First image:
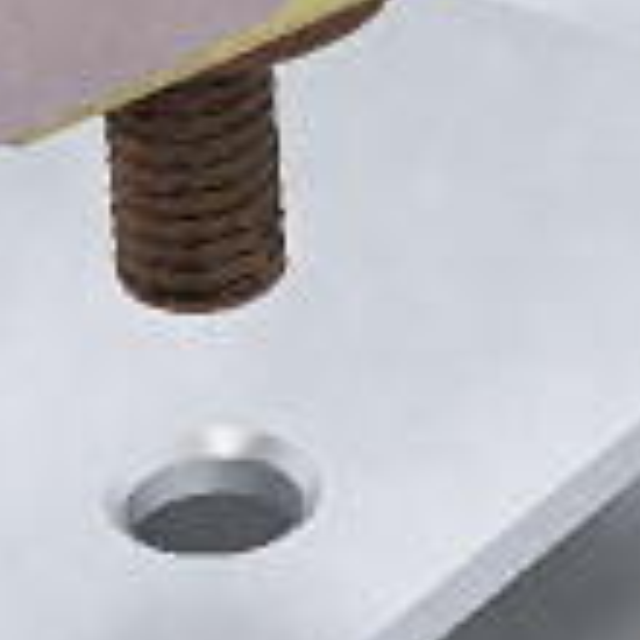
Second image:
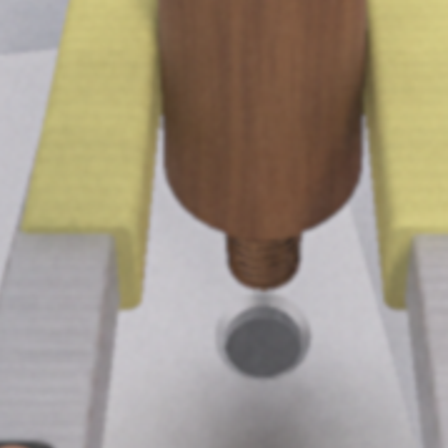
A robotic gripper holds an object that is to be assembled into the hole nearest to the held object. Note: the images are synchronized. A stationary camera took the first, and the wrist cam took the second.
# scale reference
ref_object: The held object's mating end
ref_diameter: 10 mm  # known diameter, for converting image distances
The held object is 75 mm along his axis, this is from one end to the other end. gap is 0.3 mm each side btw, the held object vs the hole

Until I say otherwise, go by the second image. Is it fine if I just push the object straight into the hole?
Yes. It's lined up and straight, so push it straight in.
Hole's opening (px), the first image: (212, 490)
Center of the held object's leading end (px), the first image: (201, 271)
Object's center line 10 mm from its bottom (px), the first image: (190, 119)
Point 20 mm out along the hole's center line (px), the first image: (192, 199)
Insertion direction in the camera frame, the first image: [0.06, 0.88, 0.48]
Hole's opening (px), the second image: (262, 335)
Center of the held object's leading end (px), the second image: (263, 259)
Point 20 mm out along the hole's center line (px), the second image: (262, 236)
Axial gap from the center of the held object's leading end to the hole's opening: 1.52 cm
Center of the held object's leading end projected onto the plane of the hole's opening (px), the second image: (263, 334)
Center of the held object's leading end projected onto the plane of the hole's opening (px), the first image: (216, 490)
